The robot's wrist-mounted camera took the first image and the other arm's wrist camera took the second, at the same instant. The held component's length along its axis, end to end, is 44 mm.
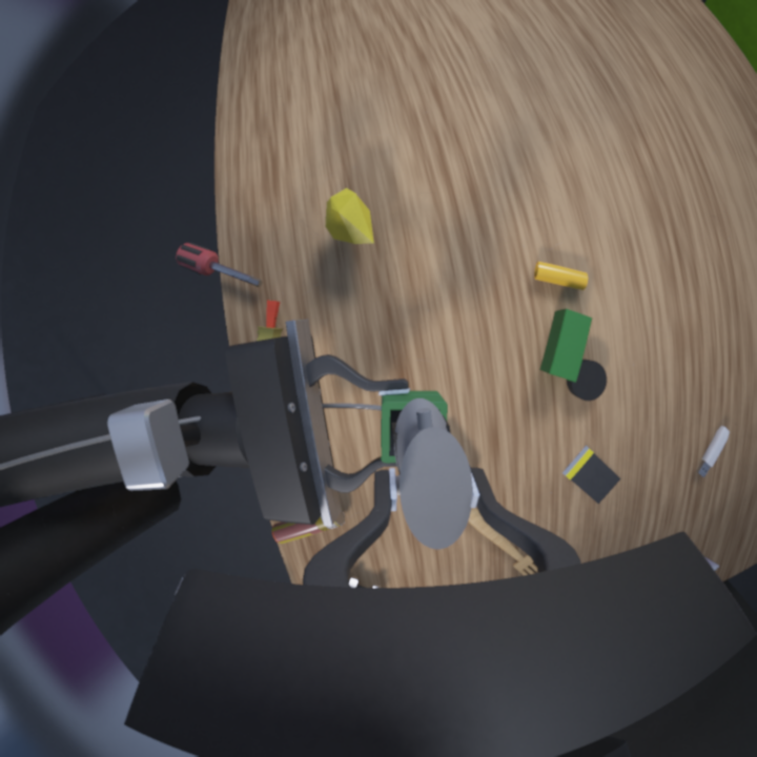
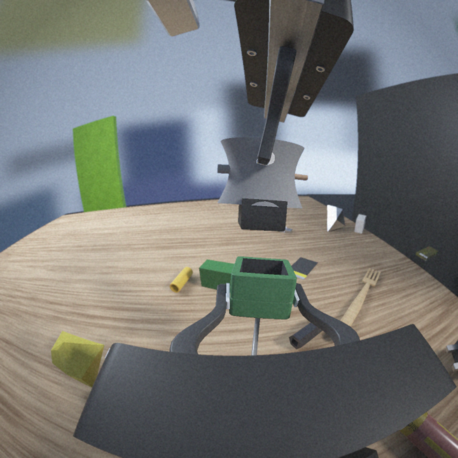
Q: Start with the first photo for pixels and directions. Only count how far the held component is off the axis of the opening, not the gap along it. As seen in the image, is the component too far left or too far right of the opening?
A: Too far right

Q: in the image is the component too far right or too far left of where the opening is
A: too far right

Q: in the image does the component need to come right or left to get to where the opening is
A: left

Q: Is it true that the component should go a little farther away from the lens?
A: Yes

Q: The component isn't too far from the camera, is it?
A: No, it isn't.

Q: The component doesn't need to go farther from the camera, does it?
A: Yes, it does.

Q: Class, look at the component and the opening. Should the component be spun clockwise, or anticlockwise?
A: clockwise

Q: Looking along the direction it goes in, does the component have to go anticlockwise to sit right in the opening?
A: No

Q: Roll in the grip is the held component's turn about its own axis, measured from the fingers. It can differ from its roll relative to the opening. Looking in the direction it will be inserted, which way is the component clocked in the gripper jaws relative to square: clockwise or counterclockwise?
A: Counterclockwise
